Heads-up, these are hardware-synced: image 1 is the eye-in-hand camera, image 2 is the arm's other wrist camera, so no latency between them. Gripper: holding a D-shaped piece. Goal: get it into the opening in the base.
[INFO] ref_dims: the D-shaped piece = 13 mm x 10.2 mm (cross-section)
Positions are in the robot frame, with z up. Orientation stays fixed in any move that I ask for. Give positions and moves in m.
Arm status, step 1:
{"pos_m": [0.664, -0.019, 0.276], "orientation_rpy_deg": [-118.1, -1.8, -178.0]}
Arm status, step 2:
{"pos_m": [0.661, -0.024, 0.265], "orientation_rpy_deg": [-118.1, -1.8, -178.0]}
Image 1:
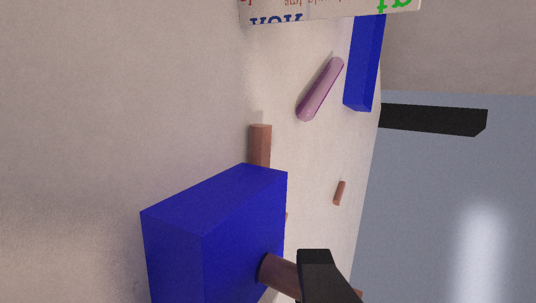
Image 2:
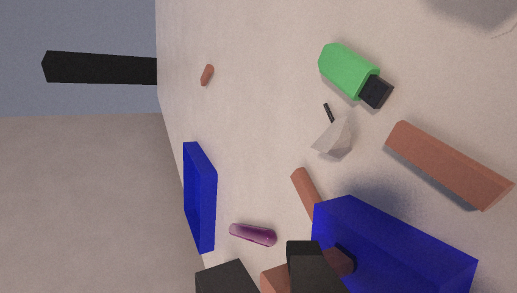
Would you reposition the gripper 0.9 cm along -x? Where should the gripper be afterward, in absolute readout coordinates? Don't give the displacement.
[0.652, -0.024, 0.265]
